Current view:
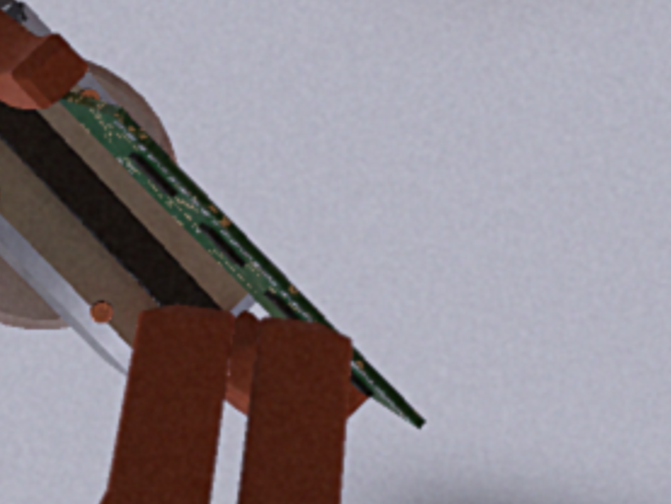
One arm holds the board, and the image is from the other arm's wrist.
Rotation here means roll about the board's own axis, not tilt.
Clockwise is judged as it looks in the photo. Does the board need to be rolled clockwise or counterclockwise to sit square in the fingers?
Clockwise
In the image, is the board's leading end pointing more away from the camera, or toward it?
Toward
